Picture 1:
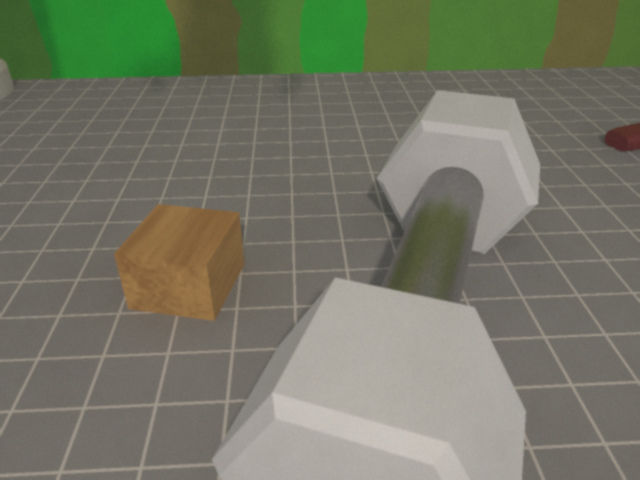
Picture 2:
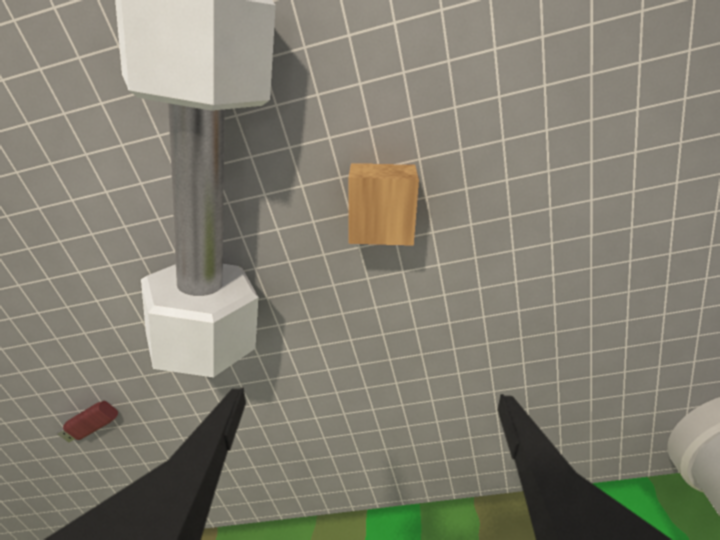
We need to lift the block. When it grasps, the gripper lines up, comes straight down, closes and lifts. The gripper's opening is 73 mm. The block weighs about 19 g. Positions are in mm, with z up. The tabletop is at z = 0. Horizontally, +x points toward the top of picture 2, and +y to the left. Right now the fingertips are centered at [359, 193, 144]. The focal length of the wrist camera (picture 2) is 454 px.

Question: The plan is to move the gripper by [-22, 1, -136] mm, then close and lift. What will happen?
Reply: The fingers miss it, and close on air.
